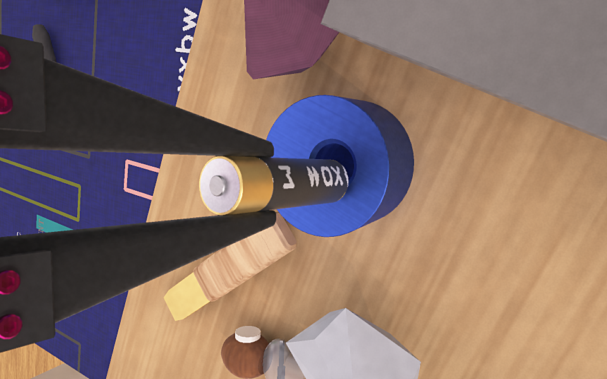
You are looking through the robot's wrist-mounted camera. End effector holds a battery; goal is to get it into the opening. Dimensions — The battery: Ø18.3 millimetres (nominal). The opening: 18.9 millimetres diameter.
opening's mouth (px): (331, 165)
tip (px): (329, 181)
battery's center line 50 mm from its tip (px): (251, 184)
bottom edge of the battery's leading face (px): (332, 202)
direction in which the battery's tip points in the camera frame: [0.56, -0.04, 0.83]
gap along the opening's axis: 3.1 mm
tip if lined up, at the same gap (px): (328, 166)
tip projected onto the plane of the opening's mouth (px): (332, 180)
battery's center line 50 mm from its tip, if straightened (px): (261, 194)
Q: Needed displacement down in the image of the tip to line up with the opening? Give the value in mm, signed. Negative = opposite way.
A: -6.4
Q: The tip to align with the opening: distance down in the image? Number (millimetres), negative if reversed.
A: -6.4
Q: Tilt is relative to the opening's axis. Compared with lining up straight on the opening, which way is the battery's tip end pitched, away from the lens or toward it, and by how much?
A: Toward the lens, 4°
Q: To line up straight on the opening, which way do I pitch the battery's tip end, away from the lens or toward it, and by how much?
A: Away from the lens, 4°
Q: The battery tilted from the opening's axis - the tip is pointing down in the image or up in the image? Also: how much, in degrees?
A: down, 4 degrees
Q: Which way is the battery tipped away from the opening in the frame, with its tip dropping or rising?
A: dropping
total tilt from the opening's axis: 6 degrees
